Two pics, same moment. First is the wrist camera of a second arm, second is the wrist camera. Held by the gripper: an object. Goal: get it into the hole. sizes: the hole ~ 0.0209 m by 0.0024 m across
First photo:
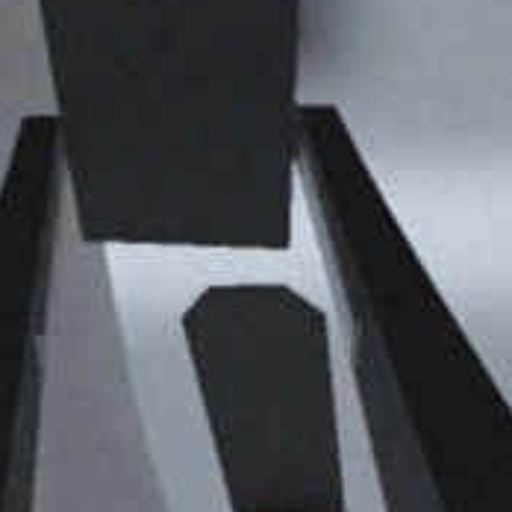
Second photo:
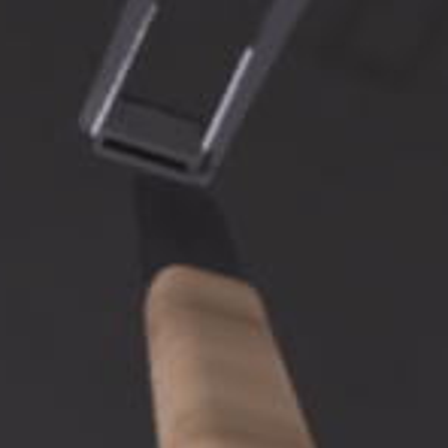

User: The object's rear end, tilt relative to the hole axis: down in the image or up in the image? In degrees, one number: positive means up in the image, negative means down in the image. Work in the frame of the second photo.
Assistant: -3
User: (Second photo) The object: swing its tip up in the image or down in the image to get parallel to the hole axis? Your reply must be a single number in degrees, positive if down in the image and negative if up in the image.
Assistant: 3
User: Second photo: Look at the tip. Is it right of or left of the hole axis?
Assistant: Right
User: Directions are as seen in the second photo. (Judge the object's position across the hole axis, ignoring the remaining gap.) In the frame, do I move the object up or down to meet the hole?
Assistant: up
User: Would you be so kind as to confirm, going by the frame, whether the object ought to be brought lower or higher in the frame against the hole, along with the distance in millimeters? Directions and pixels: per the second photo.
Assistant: Higher, 3.0 mm
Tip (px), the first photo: (247,286)
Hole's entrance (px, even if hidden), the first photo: (186,224)
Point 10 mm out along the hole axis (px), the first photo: (190,269)
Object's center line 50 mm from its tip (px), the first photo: (277,452)
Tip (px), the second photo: (173,181)
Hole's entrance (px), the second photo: (146,155)
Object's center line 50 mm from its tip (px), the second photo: (190,254)
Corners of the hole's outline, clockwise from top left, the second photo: (105,137), (189,164), (186,173), (102,146)
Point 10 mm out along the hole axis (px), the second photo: (144,164)
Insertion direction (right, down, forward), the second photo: [-0.04, -0.32, 0.95]
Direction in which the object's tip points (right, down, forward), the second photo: [-0.13, -0.36, 0.92]
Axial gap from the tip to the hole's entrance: 14.4 mm
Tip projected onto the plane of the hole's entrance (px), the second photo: (174,167)
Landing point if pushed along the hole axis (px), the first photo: (246,222)
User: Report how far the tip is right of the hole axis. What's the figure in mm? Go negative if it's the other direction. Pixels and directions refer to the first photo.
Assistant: 7.3
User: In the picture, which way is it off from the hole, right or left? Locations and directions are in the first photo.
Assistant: right
